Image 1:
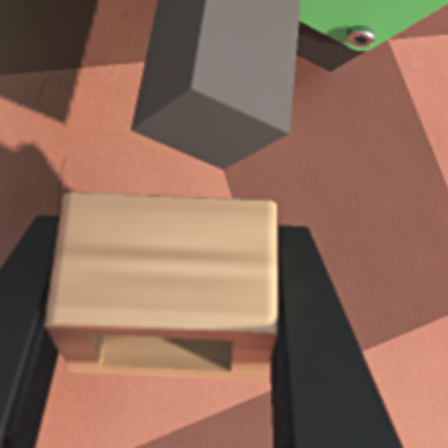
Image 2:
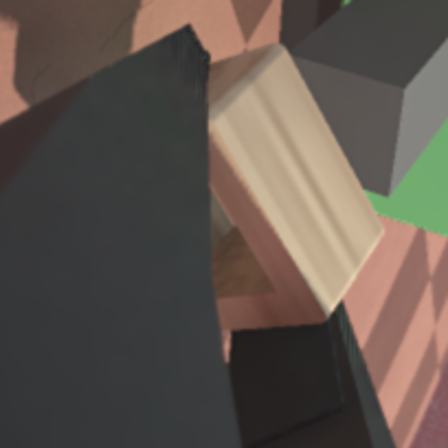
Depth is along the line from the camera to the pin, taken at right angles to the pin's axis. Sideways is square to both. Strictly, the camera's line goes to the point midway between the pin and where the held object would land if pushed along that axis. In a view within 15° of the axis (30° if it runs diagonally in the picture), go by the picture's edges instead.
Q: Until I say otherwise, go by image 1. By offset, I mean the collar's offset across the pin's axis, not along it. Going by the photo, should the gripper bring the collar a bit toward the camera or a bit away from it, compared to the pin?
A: A bit toward the camera, 4.6 mm.
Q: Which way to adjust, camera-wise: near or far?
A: Near.
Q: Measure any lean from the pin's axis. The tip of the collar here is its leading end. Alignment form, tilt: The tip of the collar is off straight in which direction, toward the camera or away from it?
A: The tip is off straight by 3° toward the camera.
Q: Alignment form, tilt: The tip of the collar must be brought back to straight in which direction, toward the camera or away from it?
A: The tip must be brought back 3° away from the camera.
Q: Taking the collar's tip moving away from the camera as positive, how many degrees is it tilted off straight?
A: -3°
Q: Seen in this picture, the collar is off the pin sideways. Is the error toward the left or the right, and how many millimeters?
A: Toward the left, 2.6 mm
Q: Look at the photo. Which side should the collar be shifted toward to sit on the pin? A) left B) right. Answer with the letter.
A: B
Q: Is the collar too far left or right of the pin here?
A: left
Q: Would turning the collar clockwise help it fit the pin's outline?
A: Yes.
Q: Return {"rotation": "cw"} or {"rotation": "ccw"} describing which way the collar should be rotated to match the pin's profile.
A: {"rotation": "cw"}
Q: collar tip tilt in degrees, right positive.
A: -5
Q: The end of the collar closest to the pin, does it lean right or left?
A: It leans left.
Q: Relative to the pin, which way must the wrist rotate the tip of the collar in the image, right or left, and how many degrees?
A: Right, 5 degrees
